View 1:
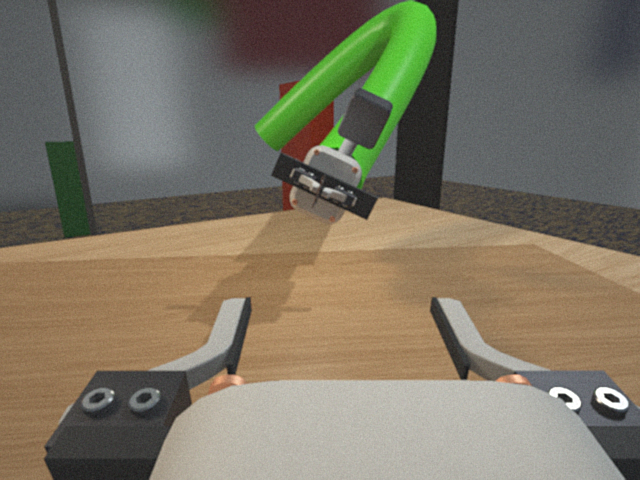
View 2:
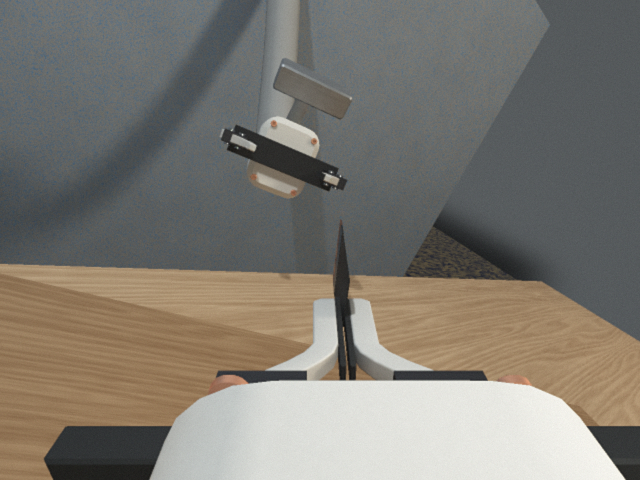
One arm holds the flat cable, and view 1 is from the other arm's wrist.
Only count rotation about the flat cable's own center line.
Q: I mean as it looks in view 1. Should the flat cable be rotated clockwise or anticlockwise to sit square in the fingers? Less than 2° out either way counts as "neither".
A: Clockwise
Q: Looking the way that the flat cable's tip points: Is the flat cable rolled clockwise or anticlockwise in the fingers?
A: Clockwise
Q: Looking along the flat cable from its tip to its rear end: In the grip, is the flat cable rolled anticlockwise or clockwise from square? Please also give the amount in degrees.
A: Anticlockwise, 5°
